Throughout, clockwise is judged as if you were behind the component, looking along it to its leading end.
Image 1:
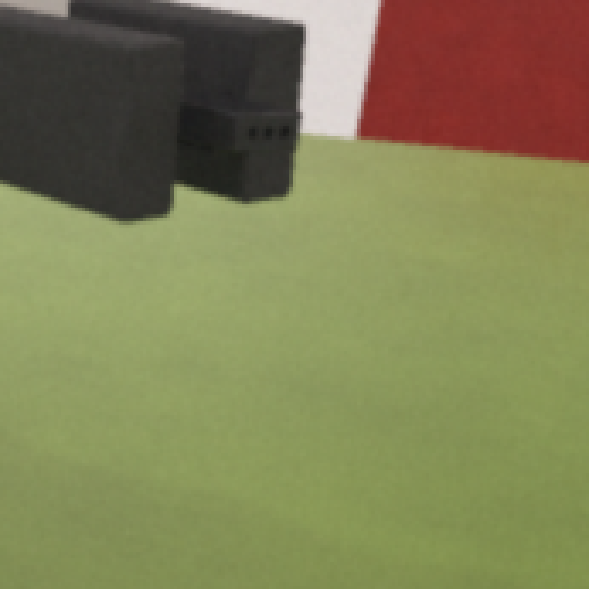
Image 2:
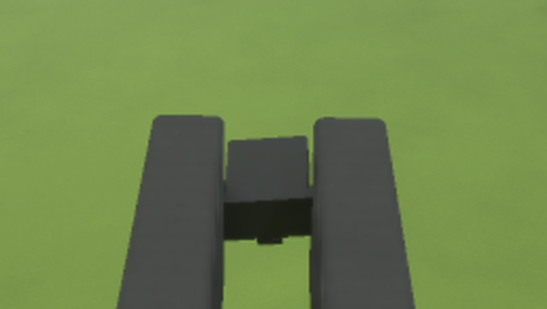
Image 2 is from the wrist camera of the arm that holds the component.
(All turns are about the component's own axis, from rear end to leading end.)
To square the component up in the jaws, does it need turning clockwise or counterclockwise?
Clockwise
